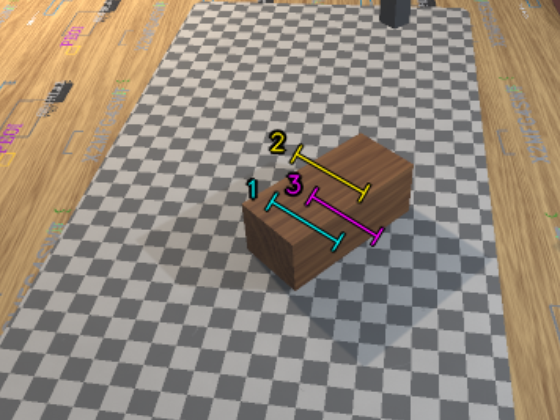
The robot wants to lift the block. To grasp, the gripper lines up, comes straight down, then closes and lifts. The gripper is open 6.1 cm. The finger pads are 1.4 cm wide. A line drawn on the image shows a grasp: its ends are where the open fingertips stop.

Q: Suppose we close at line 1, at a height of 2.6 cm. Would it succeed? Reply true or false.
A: true
